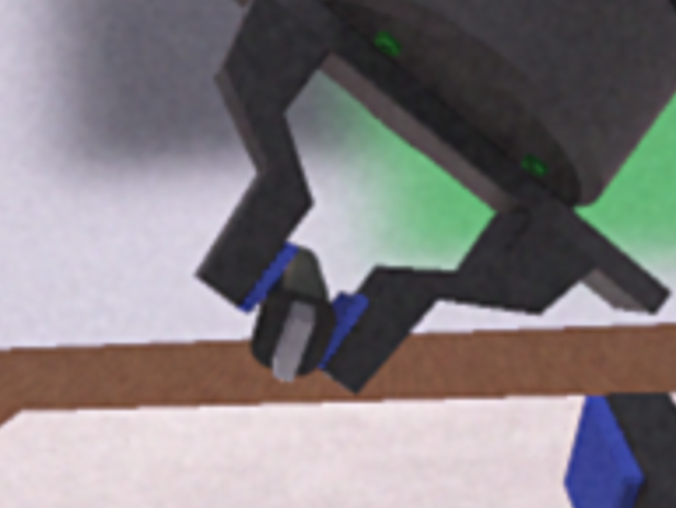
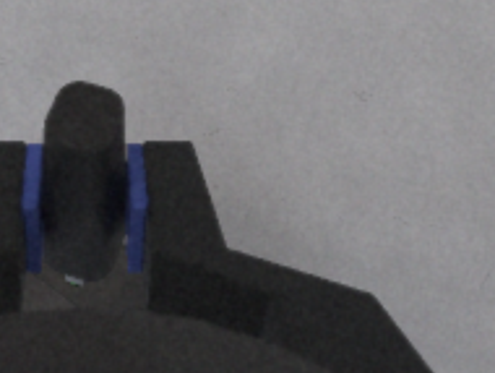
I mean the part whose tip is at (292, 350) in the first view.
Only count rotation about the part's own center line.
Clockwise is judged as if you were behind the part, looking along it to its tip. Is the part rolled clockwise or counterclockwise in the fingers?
Clockwise
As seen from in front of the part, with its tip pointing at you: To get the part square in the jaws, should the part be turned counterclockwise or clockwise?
Clockwise
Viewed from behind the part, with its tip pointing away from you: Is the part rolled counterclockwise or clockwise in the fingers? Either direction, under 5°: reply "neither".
Clockwise
